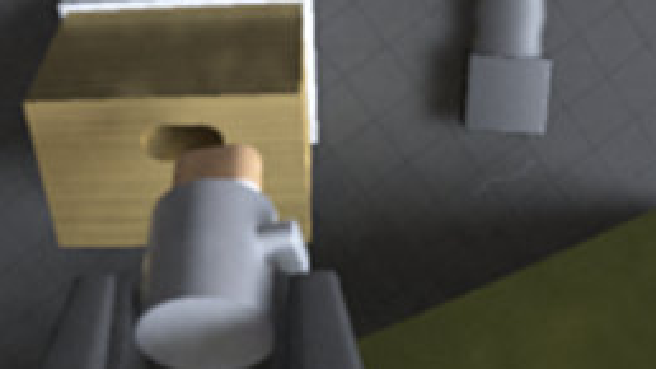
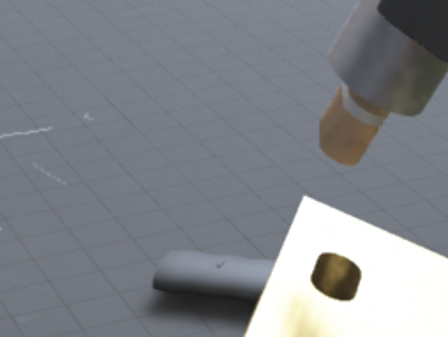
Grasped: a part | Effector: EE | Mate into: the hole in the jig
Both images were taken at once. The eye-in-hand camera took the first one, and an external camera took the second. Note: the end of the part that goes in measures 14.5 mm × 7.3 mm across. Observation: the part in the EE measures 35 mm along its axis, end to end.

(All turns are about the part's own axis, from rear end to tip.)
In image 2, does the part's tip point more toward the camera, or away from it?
away

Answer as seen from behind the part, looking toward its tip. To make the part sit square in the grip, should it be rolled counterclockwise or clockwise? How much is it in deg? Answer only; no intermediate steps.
clockwise, 10°

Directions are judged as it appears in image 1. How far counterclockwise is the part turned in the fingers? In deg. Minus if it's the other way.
10

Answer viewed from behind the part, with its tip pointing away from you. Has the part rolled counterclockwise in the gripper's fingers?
yes
